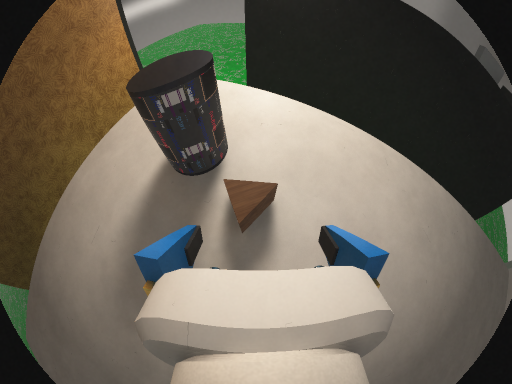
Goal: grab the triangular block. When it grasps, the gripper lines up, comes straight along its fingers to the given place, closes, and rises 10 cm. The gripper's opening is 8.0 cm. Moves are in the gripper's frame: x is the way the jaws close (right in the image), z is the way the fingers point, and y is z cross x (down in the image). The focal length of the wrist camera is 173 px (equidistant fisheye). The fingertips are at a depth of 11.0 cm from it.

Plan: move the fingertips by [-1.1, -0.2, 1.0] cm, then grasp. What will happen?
The fingers miss it, and close on air.
